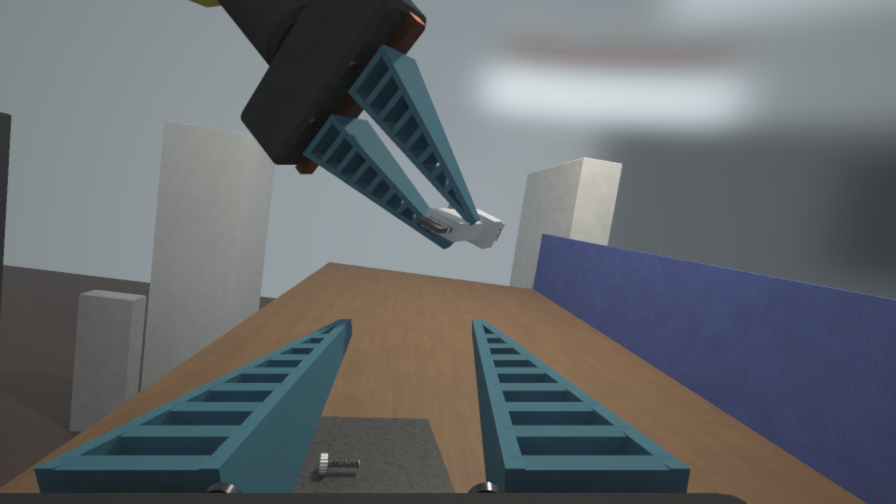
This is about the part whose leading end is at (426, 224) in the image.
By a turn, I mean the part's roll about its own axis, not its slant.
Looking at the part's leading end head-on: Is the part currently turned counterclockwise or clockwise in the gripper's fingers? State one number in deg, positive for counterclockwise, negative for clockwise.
25
